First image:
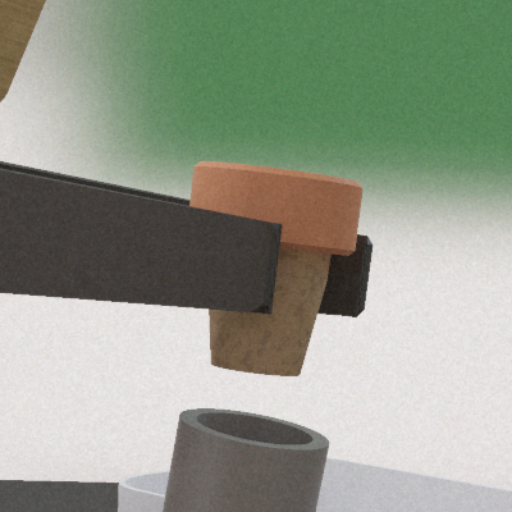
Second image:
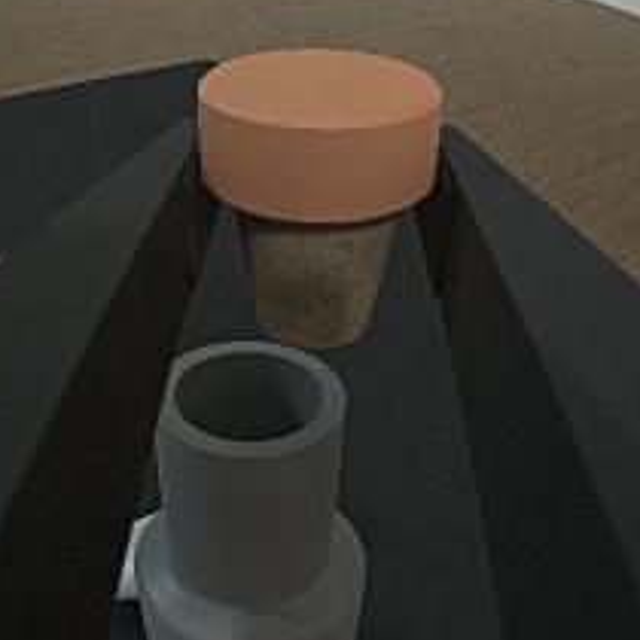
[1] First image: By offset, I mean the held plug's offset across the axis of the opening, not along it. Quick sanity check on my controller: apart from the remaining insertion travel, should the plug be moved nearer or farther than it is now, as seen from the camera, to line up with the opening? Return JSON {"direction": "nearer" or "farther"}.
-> {"direction": "farther"}
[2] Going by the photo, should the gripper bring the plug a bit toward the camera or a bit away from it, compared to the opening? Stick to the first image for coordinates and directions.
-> A bit away from the camera, 9.5 mm.
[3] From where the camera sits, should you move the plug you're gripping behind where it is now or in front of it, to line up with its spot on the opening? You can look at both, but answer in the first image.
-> Behind
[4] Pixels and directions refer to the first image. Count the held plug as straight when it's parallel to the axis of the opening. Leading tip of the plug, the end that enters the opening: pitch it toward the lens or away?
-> Away
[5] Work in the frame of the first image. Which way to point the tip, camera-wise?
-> Away from the camera.
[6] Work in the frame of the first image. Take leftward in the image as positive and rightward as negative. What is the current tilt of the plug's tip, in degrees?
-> -4°
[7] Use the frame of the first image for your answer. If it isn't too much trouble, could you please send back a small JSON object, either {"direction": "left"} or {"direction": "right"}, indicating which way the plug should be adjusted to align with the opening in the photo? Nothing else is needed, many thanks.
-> {"direction": "right"}
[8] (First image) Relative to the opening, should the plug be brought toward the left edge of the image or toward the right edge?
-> It should be brought toward the right edge.
